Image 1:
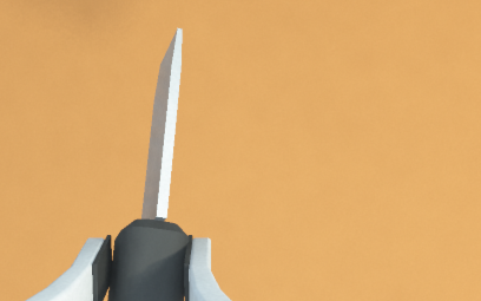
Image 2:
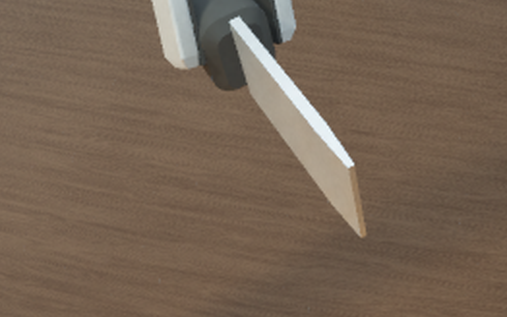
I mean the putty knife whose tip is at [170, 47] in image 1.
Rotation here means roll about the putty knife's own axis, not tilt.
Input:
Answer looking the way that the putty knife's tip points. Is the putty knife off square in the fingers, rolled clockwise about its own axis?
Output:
Yes
